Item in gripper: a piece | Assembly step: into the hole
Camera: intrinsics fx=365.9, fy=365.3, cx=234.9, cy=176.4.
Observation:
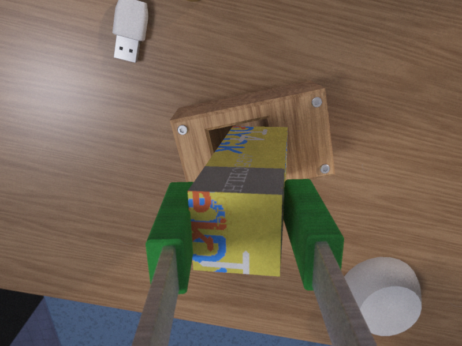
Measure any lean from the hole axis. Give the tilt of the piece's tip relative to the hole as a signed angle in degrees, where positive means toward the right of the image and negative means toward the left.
+9°

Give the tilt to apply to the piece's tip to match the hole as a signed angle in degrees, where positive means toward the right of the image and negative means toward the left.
-9°

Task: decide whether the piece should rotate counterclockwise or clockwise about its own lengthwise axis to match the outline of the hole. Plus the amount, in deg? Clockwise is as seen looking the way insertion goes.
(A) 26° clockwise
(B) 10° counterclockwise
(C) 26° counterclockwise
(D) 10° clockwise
B

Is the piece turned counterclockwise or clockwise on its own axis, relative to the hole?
Clockwise

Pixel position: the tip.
[259, 152]

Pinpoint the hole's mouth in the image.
[243, 153]

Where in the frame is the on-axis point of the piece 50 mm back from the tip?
[248, 191]

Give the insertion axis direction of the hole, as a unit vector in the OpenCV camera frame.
[-0.02, -0.36, 0.93]

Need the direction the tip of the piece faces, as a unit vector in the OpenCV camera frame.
[0.15, -0.35, 0.92]

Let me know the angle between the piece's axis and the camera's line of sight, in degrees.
18°

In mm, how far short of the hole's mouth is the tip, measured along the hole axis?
3.4 mm

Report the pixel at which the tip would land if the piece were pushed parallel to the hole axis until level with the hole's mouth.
[259, 151]

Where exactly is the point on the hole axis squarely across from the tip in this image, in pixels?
[244, 155]

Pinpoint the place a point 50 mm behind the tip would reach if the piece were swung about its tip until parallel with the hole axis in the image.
[270, 192]
